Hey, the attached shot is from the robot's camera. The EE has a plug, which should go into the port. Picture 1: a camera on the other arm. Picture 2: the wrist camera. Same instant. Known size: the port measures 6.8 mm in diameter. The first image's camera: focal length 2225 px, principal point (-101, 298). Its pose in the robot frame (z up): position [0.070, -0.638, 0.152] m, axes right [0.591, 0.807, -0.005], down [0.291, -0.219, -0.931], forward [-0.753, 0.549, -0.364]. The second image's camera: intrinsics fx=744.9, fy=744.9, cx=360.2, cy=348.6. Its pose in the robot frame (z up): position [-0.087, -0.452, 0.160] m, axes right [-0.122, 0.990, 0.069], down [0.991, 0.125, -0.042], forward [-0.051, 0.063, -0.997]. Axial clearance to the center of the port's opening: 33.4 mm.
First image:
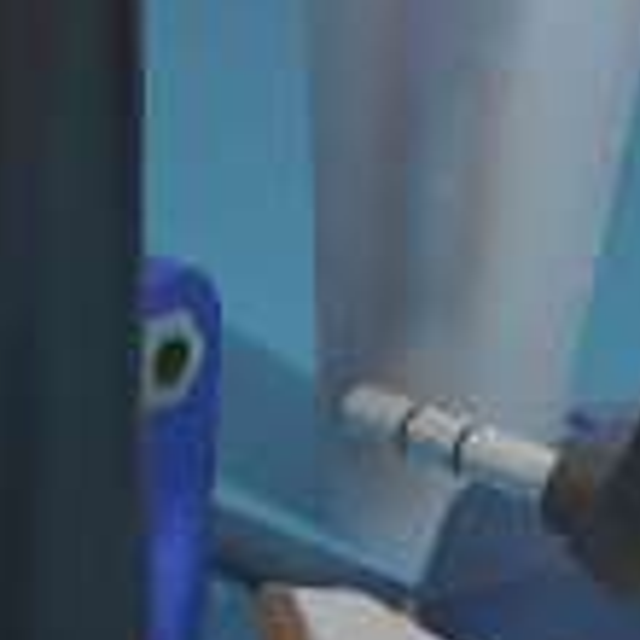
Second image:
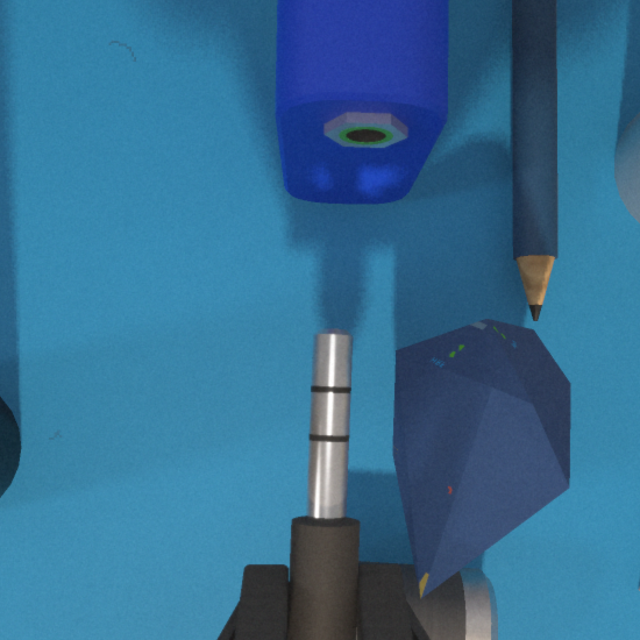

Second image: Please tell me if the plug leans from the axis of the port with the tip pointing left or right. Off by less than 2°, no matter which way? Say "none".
none

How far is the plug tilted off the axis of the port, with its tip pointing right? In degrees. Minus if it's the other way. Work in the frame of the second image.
1.2

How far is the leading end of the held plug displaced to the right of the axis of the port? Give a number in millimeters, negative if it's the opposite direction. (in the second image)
-4.8

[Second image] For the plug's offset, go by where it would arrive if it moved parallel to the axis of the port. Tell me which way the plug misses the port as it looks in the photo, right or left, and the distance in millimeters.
Left, 4.8 millimeters

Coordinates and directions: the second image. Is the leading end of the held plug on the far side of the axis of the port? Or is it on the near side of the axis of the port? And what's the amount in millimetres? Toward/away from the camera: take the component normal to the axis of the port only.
near side, 6.2 mm
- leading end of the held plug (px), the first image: (353, 408)
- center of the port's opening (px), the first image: (170, 362)
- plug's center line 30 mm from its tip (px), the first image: (569, 487)
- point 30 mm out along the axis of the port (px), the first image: (352, 431)
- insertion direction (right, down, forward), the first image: [-0.67, -0.27, 0.69]
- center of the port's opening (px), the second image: (365, 135)
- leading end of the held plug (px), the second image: (333, 329)
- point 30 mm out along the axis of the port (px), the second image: (363, 312)
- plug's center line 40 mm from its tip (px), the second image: (323, 585)
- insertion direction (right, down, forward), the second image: [0.02, -1.00, 0.04]
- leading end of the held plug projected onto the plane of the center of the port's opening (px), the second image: (336, 122)
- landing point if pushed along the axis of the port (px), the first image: (145, 331)

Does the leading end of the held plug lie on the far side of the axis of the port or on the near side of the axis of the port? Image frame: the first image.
near side

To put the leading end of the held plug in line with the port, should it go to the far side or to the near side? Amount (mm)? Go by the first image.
far side, 7.4 mm
